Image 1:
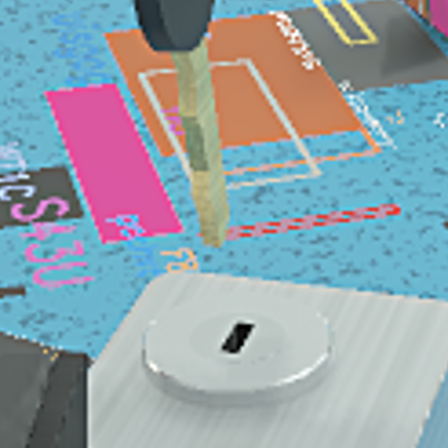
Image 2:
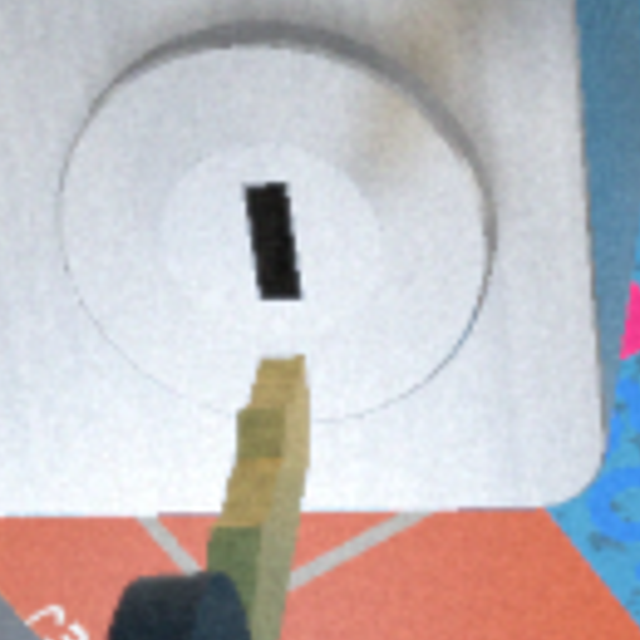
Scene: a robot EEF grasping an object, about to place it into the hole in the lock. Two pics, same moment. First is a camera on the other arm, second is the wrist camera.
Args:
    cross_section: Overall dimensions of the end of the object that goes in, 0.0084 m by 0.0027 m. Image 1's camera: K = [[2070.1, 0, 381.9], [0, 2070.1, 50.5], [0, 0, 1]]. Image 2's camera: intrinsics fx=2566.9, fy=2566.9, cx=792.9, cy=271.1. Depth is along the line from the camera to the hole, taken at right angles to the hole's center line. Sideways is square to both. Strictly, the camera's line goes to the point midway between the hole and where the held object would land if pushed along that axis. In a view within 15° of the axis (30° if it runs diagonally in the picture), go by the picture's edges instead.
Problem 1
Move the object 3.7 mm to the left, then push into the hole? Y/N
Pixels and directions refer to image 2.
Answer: No. Swing the object's back end 5° to the left and 3° further from the camera, pivoting on its tip. Then make that move, and guide it straight in.
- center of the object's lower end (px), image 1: (214, 242)
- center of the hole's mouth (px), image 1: (237, 337)
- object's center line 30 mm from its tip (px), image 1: (187, 55)
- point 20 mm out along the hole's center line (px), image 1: (232, 218)
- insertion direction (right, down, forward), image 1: [0.01, 0.92, 0.39]
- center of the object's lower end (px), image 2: (284, 374)
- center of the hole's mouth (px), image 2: (273, 242)
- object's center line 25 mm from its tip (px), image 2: (237, 611)
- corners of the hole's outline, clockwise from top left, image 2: (242, 183), (287, 182), (303, 299), (259, 300)
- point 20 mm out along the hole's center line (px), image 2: (207, 398)
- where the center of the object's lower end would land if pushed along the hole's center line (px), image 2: (327, 260)
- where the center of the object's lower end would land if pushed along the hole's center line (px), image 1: (218, 330)
